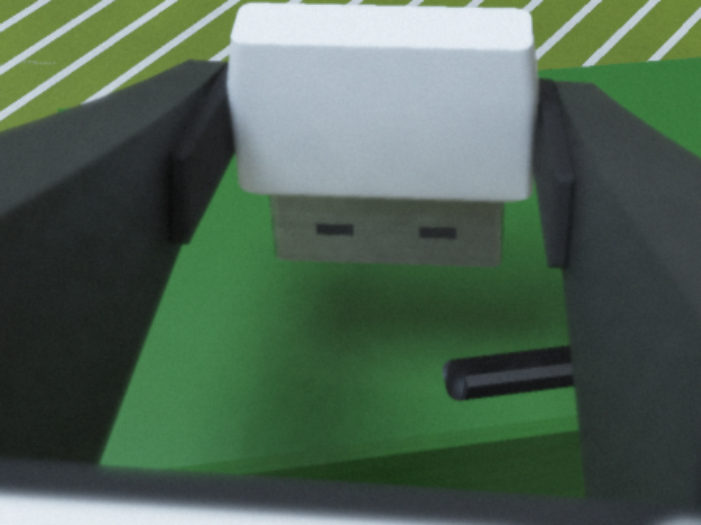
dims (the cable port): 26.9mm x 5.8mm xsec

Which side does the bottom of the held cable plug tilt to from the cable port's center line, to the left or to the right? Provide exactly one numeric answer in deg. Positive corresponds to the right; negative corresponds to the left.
7
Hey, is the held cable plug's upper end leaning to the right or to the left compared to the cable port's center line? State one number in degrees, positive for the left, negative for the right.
7
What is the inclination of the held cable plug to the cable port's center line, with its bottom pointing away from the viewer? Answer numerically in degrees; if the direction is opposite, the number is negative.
-10
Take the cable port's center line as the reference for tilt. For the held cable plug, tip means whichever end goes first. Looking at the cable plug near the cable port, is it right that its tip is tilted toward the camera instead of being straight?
Yes
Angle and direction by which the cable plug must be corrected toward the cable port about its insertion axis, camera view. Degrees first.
13° counterclockwise
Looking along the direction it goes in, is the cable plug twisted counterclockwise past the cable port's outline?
No.
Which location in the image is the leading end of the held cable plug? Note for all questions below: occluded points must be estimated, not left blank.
[388, 249]
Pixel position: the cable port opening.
[546, 368]
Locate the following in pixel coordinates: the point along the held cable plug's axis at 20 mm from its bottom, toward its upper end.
[384, 113]
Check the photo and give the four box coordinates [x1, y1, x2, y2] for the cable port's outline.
[444, 339, 648, 399]
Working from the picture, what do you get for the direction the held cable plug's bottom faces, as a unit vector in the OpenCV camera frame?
[0.01, 0.84, 0.55]
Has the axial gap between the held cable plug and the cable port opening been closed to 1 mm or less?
no
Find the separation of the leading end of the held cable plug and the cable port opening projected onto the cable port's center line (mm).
23.5
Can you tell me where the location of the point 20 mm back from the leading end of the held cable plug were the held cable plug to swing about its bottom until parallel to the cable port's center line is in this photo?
[400, 140]
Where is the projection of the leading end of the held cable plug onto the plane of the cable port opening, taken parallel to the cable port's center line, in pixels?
[377, 353]
